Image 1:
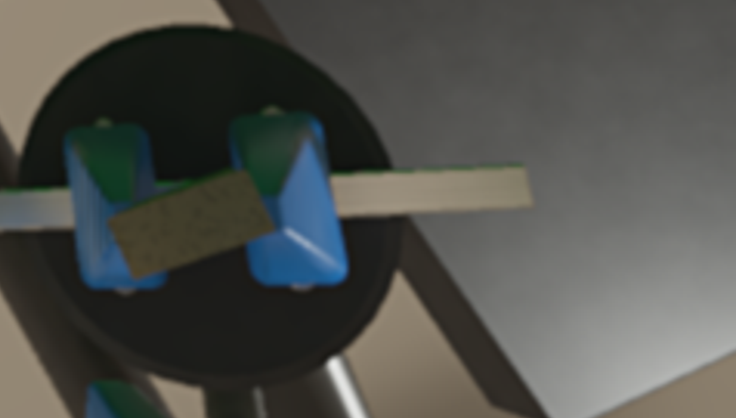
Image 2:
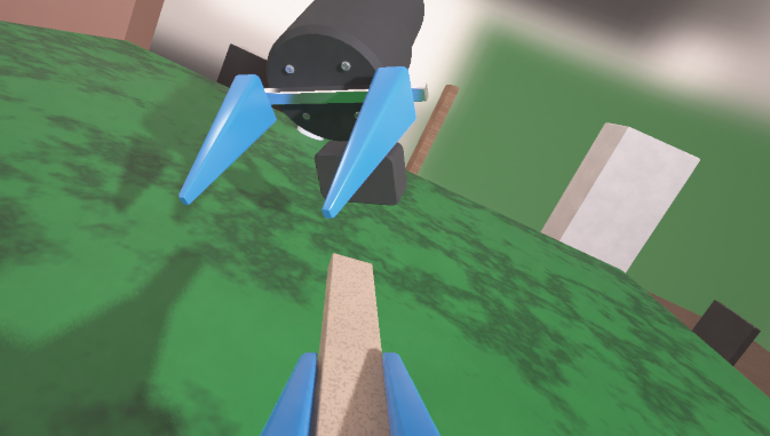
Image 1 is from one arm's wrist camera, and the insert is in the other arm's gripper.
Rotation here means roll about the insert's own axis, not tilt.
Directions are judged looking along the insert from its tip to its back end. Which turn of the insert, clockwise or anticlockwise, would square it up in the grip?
Clockwise
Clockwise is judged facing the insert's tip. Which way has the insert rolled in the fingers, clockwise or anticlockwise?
Anticlockwise
